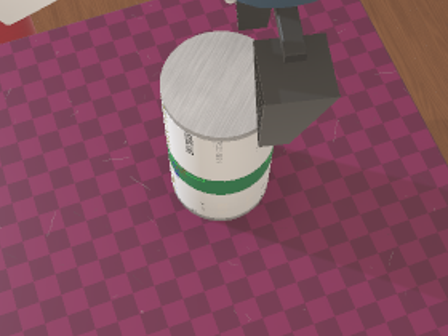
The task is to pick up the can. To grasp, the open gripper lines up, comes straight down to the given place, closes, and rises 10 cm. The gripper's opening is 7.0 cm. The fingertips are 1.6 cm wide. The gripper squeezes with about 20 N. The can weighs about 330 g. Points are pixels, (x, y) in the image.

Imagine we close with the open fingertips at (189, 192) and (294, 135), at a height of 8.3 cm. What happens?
It slips out as the fingers close.
